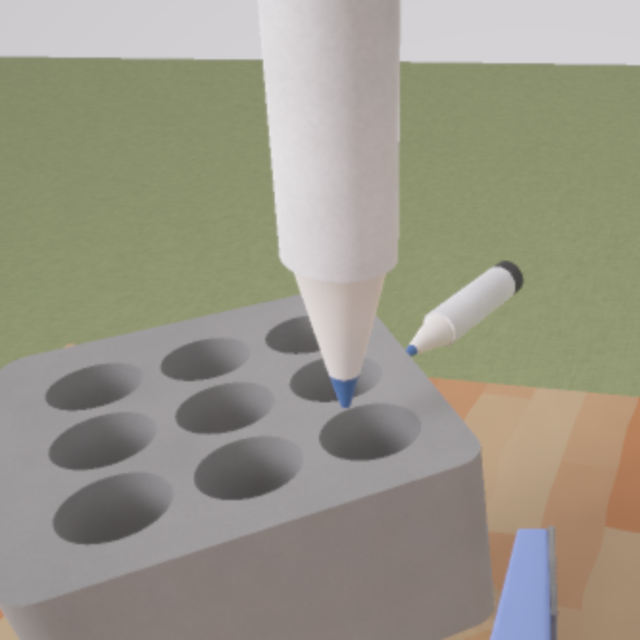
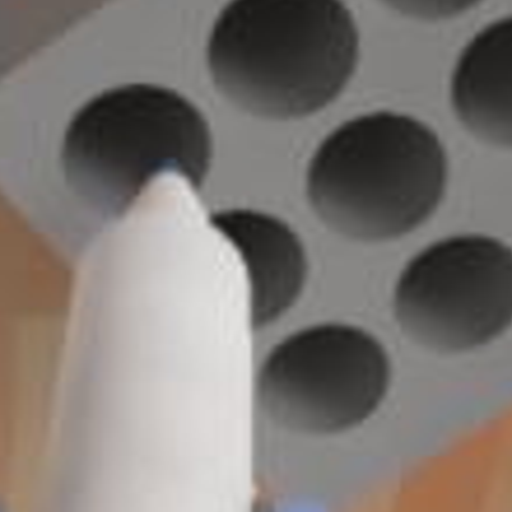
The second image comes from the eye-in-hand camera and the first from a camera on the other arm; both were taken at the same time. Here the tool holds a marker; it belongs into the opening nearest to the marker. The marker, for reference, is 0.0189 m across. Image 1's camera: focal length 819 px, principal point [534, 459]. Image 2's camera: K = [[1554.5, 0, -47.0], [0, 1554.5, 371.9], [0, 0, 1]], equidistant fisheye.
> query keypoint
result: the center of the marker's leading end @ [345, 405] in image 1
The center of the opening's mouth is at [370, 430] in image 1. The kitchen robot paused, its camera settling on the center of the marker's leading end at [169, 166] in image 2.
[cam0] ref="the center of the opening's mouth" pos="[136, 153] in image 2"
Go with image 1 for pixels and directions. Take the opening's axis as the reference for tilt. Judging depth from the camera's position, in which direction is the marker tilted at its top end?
Toward the camera's position
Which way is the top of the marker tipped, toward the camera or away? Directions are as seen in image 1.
toward
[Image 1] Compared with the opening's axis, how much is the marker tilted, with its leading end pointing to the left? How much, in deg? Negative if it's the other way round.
7
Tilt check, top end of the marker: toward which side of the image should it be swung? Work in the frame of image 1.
Left
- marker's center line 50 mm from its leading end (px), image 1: [335, 133]
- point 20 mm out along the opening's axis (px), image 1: [353, 338]
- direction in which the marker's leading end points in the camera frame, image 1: [-0.11, 0.77, 0.62]
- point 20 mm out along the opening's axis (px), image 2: [154, 228]
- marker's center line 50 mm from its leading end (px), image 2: [154, 392]
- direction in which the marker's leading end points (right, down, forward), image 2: [0.15, -0.55, 0.82]
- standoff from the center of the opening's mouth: 6.4 mm
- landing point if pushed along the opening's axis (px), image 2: [163, 143]
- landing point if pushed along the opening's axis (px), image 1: [351, 433]
